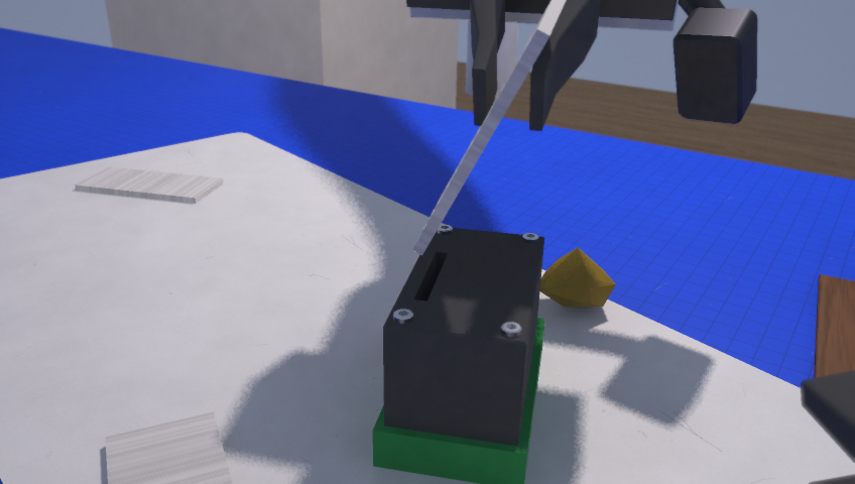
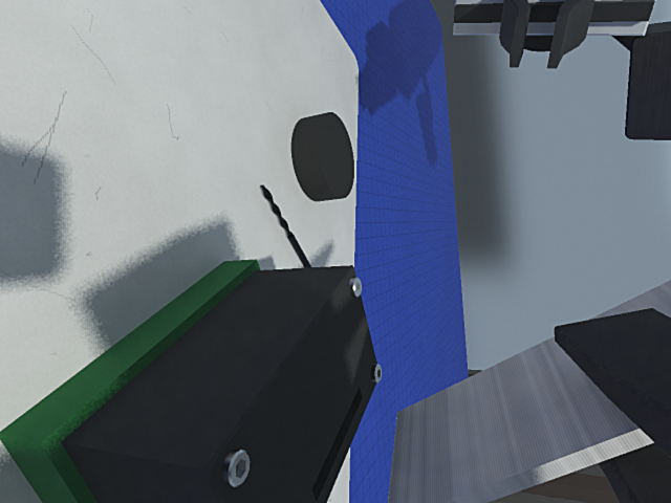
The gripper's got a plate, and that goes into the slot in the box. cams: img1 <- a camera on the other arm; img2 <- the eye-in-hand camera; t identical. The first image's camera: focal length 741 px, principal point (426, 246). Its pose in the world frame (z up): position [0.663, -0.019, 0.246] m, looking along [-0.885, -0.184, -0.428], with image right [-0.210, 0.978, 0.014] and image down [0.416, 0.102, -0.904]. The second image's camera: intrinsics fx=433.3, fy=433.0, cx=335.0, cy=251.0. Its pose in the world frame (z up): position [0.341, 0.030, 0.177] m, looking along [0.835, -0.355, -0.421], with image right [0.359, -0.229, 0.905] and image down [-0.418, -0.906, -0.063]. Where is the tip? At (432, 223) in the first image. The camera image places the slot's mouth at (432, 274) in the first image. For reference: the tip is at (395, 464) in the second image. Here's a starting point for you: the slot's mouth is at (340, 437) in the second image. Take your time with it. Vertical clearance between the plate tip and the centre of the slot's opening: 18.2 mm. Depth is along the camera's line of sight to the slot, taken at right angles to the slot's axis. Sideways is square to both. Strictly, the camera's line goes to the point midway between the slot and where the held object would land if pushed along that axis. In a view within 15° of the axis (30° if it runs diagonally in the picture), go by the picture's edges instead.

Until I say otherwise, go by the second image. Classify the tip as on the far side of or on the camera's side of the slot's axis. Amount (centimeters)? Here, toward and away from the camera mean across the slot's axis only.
Camera's side, 0.27 cm

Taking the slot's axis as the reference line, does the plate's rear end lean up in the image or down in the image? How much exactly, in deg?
Up, 26°

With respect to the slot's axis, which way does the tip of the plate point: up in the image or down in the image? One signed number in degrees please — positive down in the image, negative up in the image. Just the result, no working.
26

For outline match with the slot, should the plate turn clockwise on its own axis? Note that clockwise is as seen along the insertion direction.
No

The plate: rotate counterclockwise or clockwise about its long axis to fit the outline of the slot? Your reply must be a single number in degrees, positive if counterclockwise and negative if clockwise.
2

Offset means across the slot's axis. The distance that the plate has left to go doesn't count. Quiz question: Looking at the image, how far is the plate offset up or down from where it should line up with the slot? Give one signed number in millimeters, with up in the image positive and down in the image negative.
-5.1 mm

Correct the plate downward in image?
No
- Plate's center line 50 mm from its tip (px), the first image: (494, 115)
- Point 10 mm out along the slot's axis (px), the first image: (432, 250)
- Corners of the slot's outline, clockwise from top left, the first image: (436, 251), (448, 252), (427, 301), (413, 299)
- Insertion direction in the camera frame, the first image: [-0.01, 0.90, 0.43]
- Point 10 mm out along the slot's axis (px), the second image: (372, 441)
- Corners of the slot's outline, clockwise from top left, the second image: (359, 386), (362, 397), (316, 502), (311, 489)
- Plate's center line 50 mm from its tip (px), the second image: (575, 387)
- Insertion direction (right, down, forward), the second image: [-0.90, 0.06, 0.42]
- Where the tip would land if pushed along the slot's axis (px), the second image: (334, 455)
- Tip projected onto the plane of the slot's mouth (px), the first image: (431, 267)

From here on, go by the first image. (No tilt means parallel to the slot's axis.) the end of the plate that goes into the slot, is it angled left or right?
left

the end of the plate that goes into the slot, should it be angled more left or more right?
right
